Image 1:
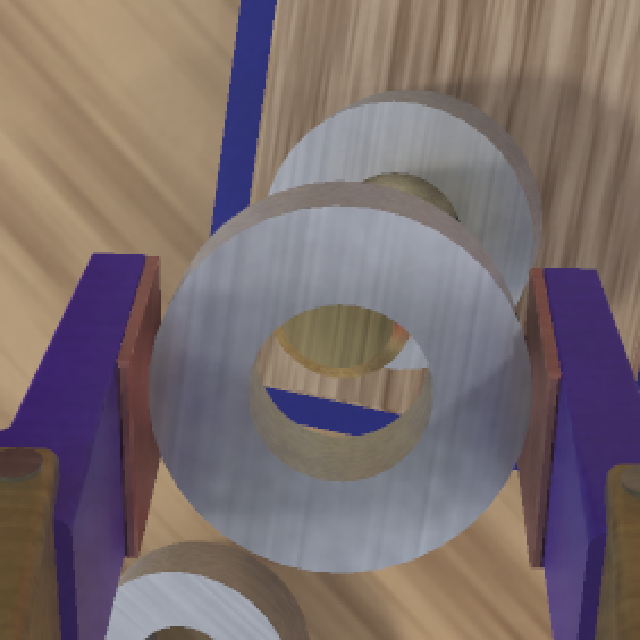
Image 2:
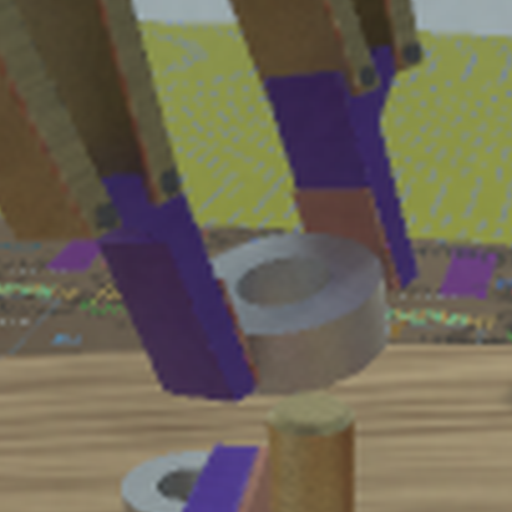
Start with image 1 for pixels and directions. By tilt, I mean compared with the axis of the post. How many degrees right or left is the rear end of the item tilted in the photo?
11.0° right.

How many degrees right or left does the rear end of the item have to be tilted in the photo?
11.0° left.

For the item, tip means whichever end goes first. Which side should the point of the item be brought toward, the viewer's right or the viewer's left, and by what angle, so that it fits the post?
The viewer's right, 11.0°

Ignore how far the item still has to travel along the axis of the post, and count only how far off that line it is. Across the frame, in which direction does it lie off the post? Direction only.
right

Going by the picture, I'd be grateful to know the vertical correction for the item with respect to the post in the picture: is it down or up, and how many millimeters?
Up, 0.8 mm

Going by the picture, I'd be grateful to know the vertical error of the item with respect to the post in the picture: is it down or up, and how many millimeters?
Down, 0.8 mm

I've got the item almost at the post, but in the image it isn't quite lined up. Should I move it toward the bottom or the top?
top
